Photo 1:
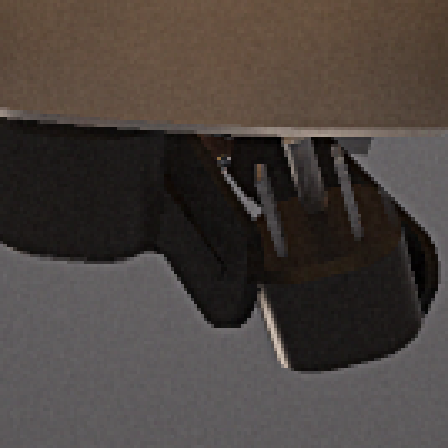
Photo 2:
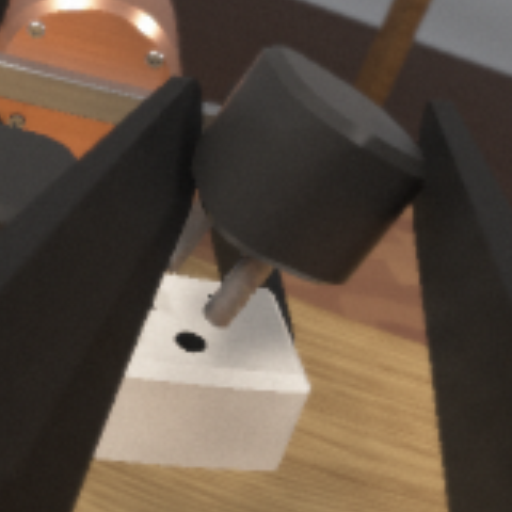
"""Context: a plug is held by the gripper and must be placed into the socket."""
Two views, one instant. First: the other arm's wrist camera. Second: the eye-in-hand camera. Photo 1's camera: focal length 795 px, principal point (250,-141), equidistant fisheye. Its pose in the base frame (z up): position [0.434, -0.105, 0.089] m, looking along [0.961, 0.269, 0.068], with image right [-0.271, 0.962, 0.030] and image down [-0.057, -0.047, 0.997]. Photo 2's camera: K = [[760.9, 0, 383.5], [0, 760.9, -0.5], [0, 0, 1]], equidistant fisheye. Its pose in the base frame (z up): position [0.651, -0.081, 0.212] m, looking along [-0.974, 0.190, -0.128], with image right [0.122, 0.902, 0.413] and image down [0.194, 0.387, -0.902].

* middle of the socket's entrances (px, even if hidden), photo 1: (303,104)
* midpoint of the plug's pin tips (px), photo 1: (296,148)
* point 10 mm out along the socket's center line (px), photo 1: (298,163)
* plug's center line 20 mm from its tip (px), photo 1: (324,246)
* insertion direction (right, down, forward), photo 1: [0.05, -1.00, -0.04]
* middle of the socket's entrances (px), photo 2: (185,320)
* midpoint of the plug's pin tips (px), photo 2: (206,295)
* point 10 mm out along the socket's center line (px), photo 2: (199,273)
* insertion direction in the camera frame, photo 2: [-0.33, 0.93, 0.14]
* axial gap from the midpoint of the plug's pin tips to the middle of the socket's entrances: 10.1 mm
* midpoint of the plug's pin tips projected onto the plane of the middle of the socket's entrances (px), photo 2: (192,343)
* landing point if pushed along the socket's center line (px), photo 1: (300,91)
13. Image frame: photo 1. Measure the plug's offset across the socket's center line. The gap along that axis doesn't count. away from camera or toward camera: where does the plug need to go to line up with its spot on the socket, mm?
toward camera, 6.2 mm
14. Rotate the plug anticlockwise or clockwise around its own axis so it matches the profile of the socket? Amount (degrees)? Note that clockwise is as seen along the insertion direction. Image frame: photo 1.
3° clockwise
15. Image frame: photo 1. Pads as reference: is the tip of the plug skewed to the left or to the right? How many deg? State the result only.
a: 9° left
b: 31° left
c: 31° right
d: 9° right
b
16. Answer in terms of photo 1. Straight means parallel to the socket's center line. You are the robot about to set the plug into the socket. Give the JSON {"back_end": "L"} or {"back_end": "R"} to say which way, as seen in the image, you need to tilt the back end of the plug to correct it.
{"back_end": "L"}
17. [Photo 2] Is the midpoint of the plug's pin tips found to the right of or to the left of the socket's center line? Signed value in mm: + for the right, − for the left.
2.1
